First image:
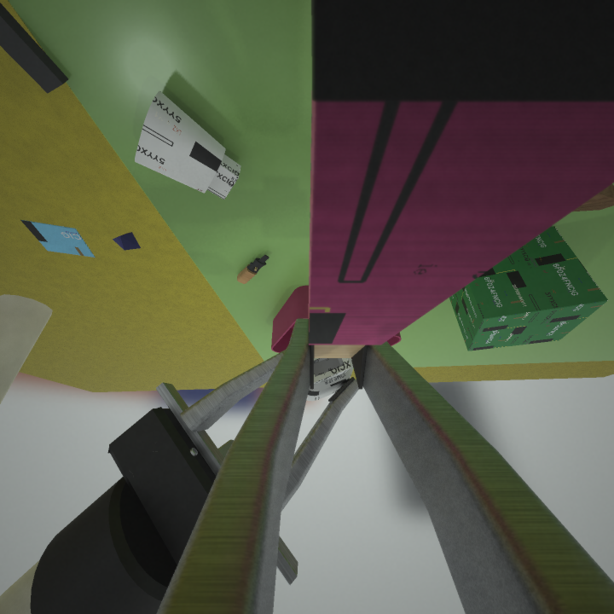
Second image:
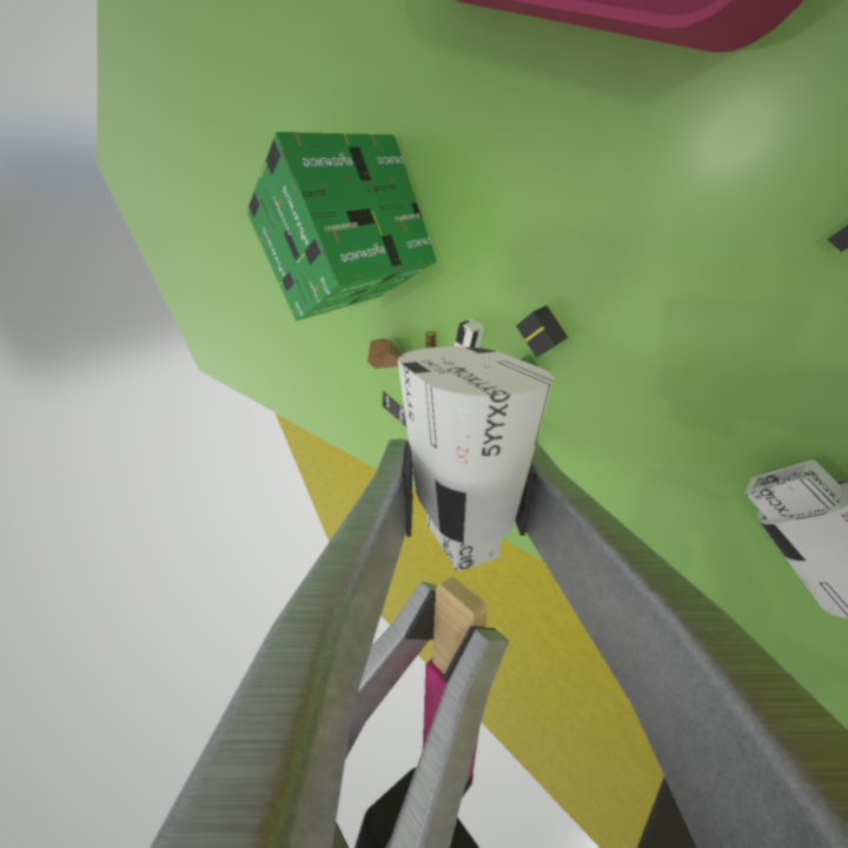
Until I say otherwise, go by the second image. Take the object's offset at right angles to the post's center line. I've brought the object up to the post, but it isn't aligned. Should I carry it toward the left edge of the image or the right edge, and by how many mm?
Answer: The right edge, 2 mm
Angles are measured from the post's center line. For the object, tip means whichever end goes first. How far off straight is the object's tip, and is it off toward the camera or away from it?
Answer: 2°, away from the camera
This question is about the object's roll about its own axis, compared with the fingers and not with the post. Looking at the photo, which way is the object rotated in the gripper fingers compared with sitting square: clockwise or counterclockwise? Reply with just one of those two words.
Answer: counterclockwise
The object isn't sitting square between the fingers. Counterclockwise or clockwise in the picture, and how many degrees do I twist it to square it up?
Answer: Clockwise, 22°
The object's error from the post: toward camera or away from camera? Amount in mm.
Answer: Toward camera, 3 mm.
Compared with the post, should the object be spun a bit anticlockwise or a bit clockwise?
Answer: anticlockwise
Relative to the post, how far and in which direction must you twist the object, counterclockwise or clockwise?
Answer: Twist it 21° counterclockwise.
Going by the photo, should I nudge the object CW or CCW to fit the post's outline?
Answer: Nudge it 21° CCW.
